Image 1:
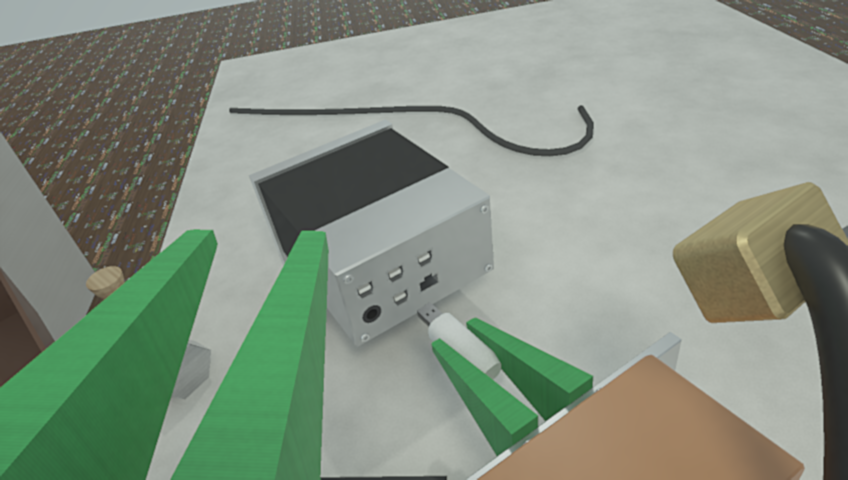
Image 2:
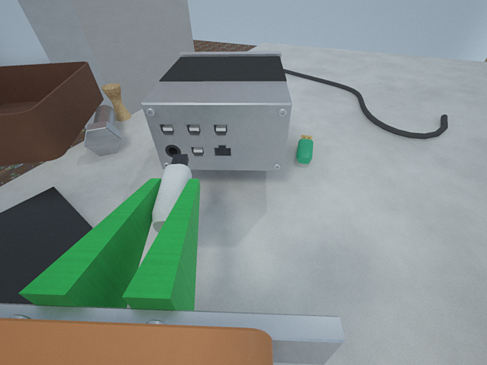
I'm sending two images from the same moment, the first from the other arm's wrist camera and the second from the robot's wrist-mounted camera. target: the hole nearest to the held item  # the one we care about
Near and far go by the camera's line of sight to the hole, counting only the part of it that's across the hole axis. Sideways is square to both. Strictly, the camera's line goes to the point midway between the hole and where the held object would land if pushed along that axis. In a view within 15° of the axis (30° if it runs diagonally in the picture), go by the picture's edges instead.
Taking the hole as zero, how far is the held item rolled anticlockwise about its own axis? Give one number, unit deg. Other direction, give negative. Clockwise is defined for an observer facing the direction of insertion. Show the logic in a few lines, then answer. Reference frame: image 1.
Across its tip, its midline runs from (417, 315) to (430, 306)
Matched to the hole, that would run from (417, 315) to (430, 306)
So it's rolled about 0°
Answer: 0

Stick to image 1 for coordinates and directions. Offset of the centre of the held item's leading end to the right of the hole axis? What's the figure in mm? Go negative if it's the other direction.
-2.9

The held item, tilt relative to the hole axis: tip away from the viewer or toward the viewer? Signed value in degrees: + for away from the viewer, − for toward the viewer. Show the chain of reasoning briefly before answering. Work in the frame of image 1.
Tip at (423, 310)
30 mm back along its center line: (464, 348)
If it were straight, that would be at (460, 348)
The difference has a component of 3.1 px away from the viewer
At about 1.24 px/mm, that's 3.1 / 1.24 = 2.5 mm
Its back end leans asin(2.5 / 30) = 5° that way, so its tip points toward the viewer
Answer: -5

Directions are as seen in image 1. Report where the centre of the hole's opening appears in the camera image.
(396, 274)

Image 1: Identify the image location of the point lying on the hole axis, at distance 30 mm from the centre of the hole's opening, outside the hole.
(427, 306)

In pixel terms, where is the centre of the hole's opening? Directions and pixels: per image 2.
(193, 130)

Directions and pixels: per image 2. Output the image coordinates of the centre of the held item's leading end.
(181, 158)

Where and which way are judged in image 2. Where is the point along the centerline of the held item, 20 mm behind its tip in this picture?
(176, 182)

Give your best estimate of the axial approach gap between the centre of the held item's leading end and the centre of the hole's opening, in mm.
28.7

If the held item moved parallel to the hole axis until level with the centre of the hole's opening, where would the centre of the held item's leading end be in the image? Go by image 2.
(191, 133)

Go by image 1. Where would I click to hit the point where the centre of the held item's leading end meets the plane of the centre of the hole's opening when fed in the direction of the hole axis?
(393, 279)

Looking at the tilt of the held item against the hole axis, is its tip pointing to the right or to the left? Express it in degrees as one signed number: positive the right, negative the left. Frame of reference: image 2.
-6

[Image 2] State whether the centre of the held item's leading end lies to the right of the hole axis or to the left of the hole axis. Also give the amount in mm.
0.4 mm left
